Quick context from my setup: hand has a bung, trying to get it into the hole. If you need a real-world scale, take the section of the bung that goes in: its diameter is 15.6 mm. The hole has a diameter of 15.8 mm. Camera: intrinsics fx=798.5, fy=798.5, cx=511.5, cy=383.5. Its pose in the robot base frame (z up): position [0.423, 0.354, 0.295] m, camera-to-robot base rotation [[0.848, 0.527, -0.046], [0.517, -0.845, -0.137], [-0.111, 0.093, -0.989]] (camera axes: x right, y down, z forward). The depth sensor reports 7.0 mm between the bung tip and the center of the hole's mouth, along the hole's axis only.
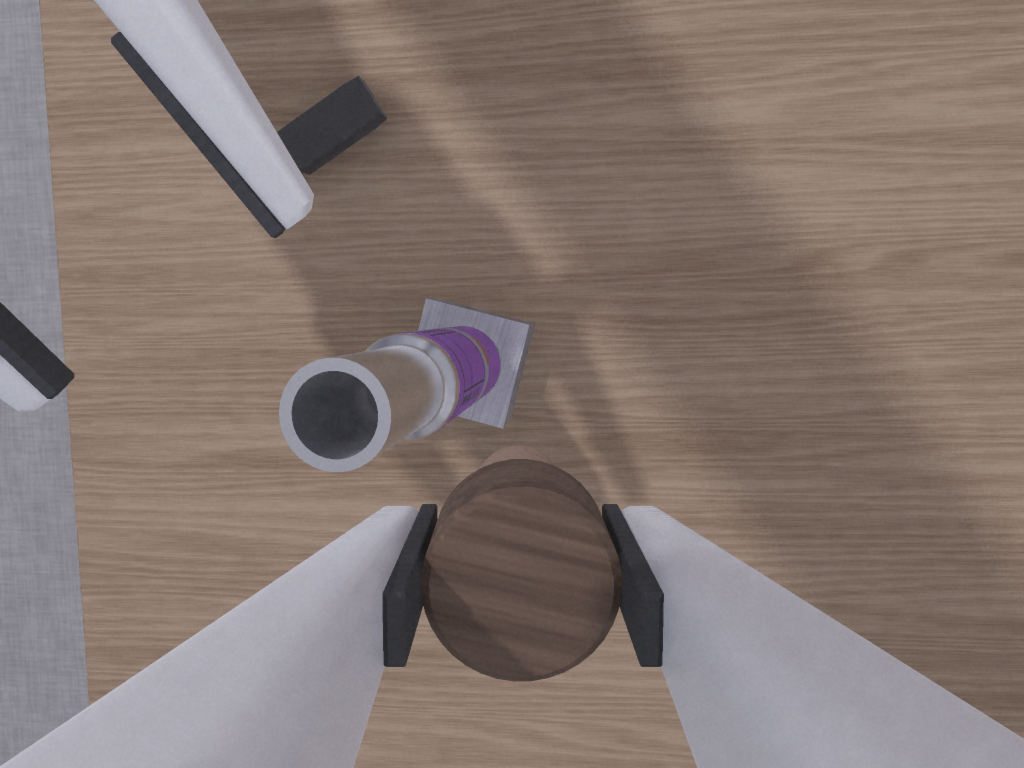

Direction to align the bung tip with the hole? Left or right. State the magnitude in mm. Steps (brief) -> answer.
Tip at (518, 487), hole at (334, 415)
Gap along the axis ≈ 7.0 mm
Pushed straight in, it lands at (522, 478)
Its miss has a component of 187.2 px right
Scale that way ≈ 5.6 px/mm
Offset = 187.2 / 5.6 = 33.4 mm
=> 33.4 mm left

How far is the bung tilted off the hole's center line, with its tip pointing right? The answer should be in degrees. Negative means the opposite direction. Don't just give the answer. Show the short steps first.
Tip at (518, 487)
30 mm back along its center line: (520, 541)
If it were straight, that would be at (493, 538)
The difference has a component of 26.0 px right
At about 7.79 px/mm, that's 26.0 / 7.79 = 3.3 mm
Its tail end leans asin(3.3 / 30) = 6° that way, so its tip points left
=> -6

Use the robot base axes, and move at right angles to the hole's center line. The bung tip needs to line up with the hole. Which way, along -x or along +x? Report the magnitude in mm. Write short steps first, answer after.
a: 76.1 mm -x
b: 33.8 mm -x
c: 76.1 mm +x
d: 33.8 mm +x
Move right ≈ -33.4 mm, along [0.85, 0.52, 0.00]
Move toward the bottom of the picture ≈ -10.5 mm, along [0.52, -0.85, 0.00]
x: -33.4 × 0.85 + -10.5 × 0.52 = -33.8 mm
=> b

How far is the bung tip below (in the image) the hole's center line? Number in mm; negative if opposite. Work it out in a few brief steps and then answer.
Tip at (518, 487), hole at (334, 415)
Gap along the axis ≈ 7.0 mm
Pushed straight in, it lands at (522, 478)
Its miss has a component of 59.1 px toward the bottom of the picture
Scale that way ≈ 5.64 px/mm
Offset = 59.1 / 5.64 = 10.5 mm
=> 10.5

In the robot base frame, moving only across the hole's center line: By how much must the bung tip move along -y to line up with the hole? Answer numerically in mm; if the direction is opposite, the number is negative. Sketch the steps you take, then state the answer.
Move right ≈ -33.4 mm, along [0.85, 0.52, 0.00]
Move toward the bottom of the picture ≈ -10.5 mm, along [0.52, -0.85, 0.00]
y: -33.4 × 0.52 + -10.5 × -0.85 = -8.4 mm
=> 8.4

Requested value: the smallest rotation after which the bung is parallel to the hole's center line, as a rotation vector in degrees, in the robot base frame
[3, -6, 0]

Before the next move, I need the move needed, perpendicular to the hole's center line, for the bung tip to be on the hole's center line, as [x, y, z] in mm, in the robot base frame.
[-34.0, -8.4, 0.0]

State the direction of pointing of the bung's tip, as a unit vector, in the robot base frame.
[-0.10, -0.05, -0.99]

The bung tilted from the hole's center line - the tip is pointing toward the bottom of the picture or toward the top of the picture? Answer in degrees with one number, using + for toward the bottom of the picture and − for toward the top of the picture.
-1

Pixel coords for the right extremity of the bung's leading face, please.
(560, 486)

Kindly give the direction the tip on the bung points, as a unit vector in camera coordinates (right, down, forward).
[0.00, -0.10, 0.99]

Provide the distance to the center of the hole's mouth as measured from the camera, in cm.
14.5 cm

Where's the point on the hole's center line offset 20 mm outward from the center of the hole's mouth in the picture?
(291, 432)
